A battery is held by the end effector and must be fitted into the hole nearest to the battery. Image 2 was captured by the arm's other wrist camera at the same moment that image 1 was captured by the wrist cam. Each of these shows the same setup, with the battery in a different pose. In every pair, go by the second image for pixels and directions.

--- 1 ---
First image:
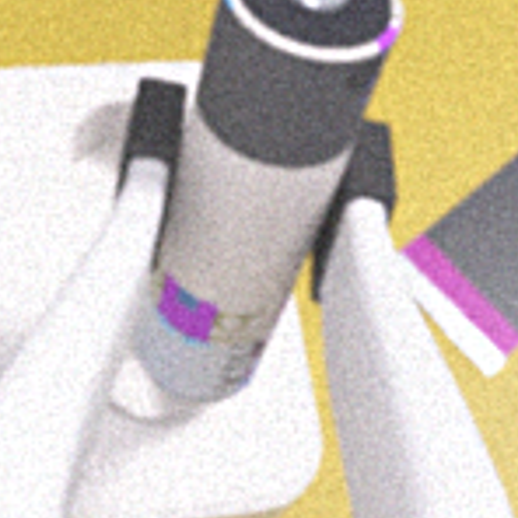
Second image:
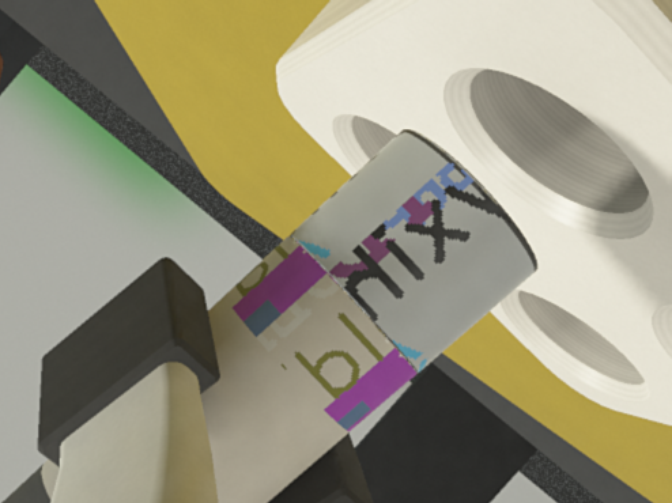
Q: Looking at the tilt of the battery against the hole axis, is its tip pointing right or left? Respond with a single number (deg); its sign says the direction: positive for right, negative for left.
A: 7
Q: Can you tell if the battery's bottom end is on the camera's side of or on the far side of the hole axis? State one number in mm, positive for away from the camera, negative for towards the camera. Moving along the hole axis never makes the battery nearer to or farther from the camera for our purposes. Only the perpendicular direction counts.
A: -4.9
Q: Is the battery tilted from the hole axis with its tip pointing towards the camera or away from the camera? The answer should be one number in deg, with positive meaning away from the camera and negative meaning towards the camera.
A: -9
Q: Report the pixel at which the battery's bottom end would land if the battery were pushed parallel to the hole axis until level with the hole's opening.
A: (536, 124)

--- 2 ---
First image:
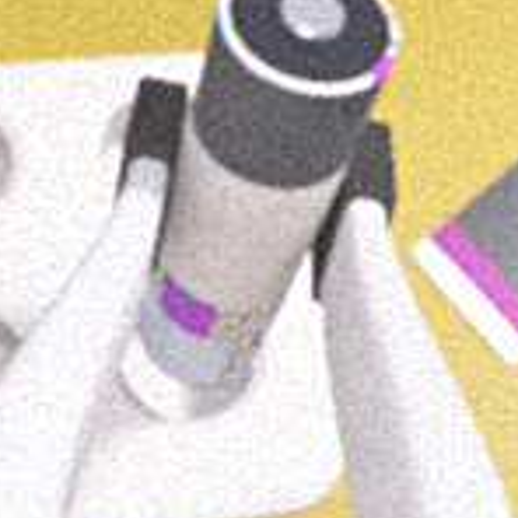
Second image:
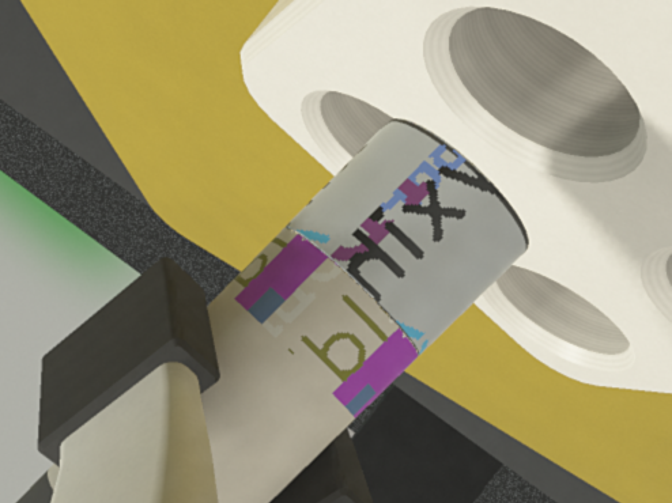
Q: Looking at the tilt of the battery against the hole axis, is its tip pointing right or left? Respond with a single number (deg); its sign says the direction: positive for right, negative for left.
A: 8
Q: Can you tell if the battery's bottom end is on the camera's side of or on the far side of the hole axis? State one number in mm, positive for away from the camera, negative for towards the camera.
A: -0.2
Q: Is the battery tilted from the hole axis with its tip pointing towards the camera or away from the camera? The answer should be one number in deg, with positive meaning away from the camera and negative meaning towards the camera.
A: -9
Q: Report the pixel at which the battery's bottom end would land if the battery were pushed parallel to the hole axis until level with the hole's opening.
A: (525, 96)
